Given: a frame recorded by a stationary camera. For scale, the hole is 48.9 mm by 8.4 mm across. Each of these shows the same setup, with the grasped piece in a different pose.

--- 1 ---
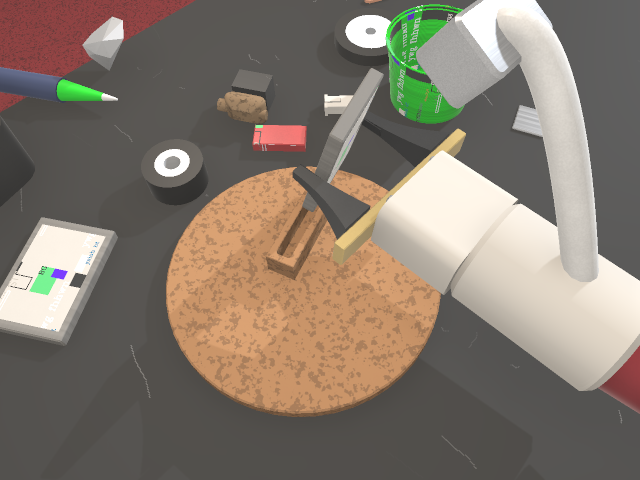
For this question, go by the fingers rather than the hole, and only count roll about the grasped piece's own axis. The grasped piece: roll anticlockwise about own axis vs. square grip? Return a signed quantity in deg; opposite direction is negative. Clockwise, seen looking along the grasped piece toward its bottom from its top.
16
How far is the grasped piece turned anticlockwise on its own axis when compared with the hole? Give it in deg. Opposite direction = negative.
-1
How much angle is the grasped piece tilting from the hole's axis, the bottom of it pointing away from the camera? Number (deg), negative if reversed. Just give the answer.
7
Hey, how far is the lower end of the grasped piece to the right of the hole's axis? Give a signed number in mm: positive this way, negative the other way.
14.2

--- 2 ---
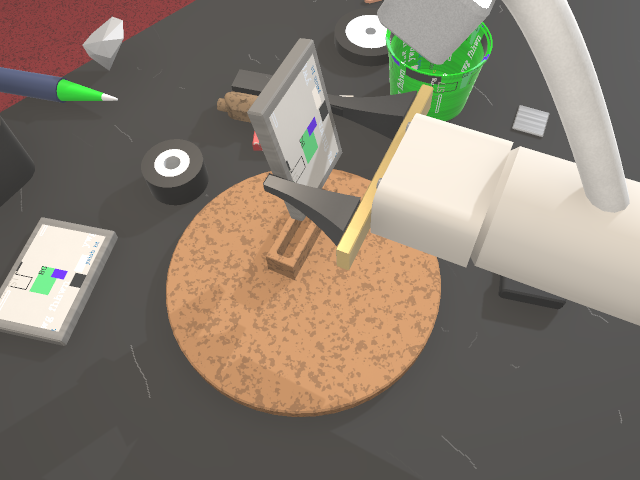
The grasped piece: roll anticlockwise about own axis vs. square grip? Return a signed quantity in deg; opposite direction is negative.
0
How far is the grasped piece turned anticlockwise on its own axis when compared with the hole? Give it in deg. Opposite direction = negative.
0
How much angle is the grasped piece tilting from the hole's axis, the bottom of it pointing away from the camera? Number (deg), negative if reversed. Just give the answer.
-5
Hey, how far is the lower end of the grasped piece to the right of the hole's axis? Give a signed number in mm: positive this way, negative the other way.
9.2

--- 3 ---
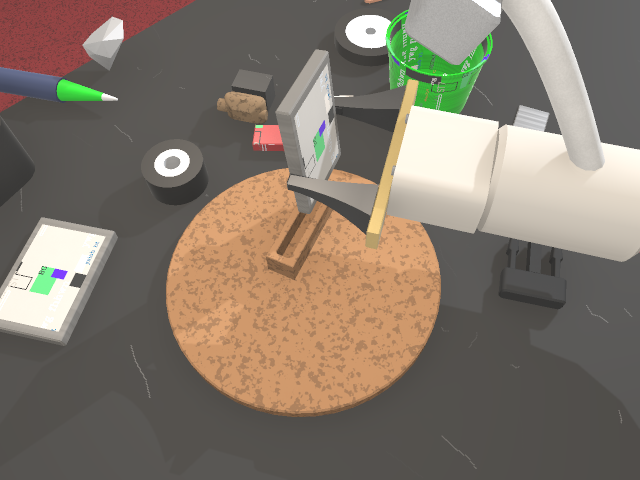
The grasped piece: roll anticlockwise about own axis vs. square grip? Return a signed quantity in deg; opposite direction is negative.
-6
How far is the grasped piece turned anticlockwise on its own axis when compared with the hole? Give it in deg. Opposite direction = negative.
3
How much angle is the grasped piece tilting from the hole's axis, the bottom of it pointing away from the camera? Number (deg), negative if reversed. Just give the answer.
-6
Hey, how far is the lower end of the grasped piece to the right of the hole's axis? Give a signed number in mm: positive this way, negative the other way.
11.2

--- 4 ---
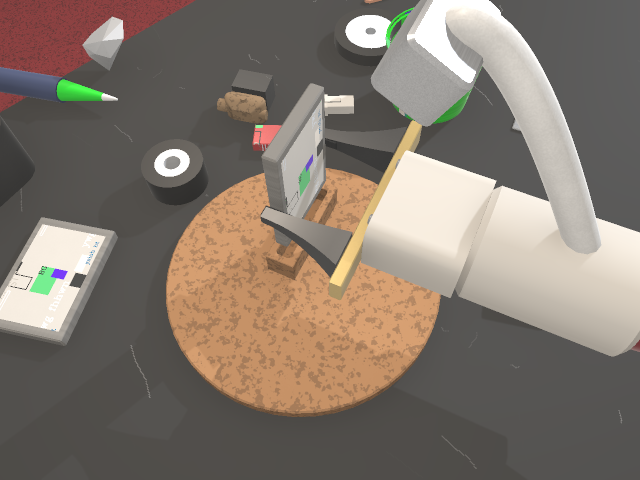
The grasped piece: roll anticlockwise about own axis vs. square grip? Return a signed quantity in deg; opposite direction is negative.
0
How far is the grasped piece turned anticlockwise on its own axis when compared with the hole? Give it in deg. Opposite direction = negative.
0
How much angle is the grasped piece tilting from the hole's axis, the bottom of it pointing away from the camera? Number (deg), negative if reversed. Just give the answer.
0
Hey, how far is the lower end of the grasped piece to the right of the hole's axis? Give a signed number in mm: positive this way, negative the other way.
0.0

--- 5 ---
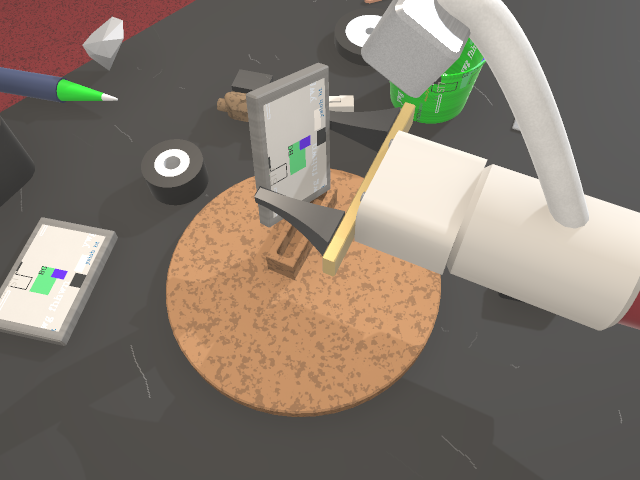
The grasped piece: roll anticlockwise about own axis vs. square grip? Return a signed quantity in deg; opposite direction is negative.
-15
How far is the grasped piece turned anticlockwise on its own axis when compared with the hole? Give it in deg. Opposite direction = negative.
-16
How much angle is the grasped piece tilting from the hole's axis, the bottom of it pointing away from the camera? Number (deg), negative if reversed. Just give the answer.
-21
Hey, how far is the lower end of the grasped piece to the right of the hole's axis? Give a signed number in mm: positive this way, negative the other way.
-2.5

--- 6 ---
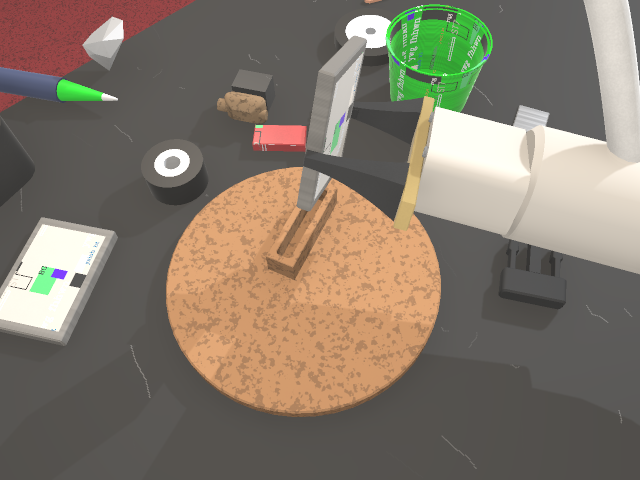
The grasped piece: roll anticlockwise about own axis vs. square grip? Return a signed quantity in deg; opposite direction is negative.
-7
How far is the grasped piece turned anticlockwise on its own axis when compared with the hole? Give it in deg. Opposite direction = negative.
4
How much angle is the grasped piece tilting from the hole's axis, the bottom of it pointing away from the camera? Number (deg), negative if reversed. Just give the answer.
-18
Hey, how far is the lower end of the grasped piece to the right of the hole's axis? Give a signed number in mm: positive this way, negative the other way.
10.1

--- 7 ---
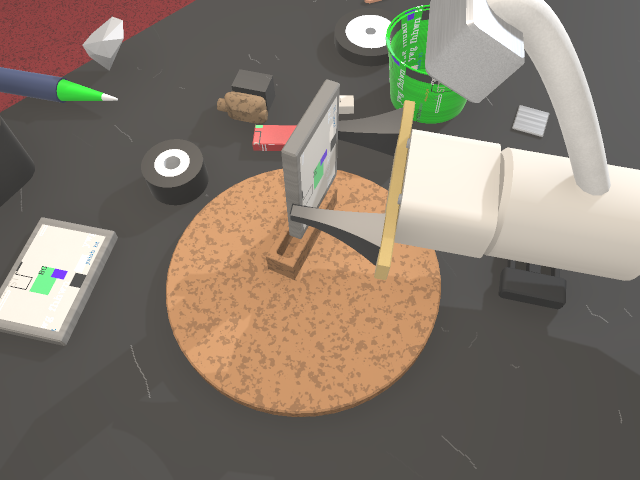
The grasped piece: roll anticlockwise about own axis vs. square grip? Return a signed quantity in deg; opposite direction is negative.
-13
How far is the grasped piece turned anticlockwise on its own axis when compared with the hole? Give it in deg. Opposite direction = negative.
1
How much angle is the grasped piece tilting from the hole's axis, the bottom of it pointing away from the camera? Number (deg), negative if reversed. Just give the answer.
1
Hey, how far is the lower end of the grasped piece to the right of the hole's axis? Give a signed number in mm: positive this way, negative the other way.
6.8

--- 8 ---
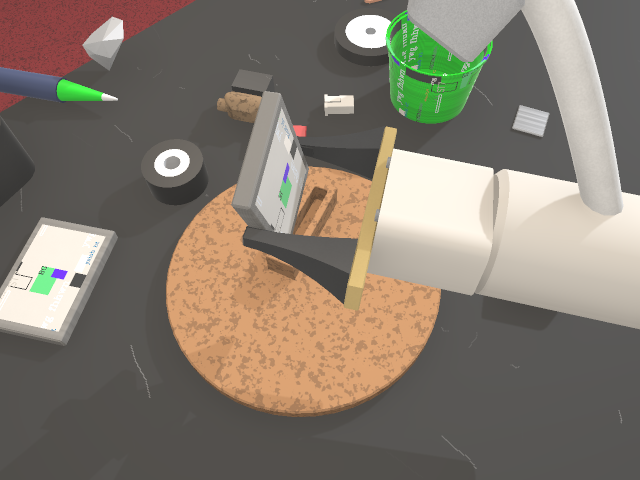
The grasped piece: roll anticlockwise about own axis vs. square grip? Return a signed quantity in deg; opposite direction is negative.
-3
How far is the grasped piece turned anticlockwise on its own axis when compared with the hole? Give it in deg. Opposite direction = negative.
11
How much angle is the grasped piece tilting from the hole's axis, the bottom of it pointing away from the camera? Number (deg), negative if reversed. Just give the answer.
13
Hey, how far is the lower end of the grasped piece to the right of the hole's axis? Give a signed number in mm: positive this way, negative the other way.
-5.5
